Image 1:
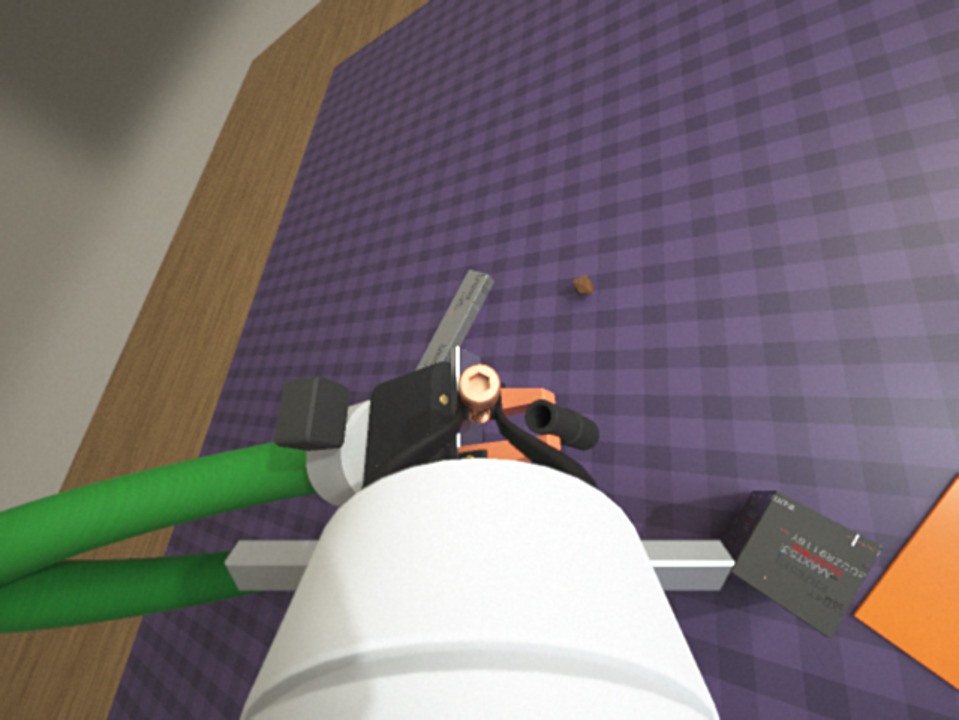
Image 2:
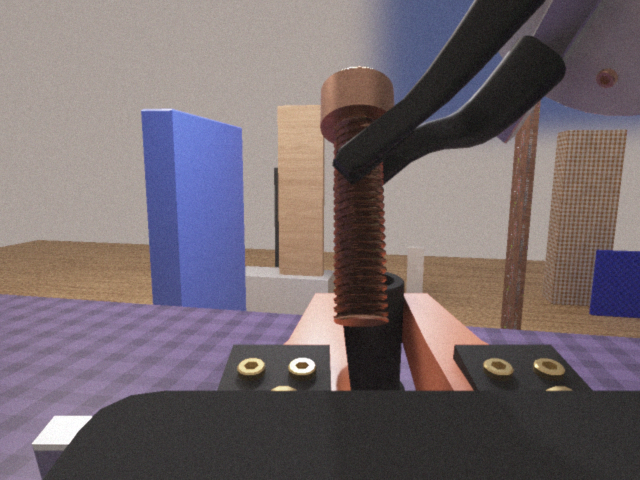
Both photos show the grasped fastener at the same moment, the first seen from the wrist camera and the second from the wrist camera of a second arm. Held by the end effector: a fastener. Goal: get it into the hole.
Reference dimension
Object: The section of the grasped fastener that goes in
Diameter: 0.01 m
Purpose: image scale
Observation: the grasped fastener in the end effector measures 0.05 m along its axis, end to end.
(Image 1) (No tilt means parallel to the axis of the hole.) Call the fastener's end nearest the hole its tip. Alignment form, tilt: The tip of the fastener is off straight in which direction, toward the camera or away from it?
The tip is off straight by 31° away from the camera.
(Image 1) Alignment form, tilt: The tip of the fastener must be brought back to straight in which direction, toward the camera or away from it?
The tip must be brought back 31° toward the camera.
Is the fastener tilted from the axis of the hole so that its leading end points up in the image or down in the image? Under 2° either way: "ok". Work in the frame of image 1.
down
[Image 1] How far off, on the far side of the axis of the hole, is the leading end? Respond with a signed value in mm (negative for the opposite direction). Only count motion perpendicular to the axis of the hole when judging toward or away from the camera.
30
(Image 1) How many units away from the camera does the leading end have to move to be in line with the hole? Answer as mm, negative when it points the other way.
-30
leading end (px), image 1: (479, 413)
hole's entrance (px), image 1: (540, 416)
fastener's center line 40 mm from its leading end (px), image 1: (479, 390)
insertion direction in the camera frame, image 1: [0.55, 0.30, 0.78]
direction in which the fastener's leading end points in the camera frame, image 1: [0.00, 0.37, 0.93]
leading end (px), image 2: (360, 322)
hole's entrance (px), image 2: (372, 279)
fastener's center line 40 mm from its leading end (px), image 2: (357, 128)
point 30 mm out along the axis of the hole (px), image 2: (375, 155)
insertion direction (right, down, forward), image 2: [0.00, 0.97, 0.25]
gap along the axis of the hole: 3 mm
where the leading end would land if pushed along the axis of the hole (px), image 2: (360, 336)
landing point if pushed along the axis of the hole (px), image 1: (482, 414)
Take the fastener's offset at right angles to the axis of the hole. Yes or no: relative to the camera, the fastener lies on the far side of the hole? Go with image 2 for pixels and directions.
No
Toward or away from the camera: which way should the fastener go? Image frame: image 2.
Away from the camera
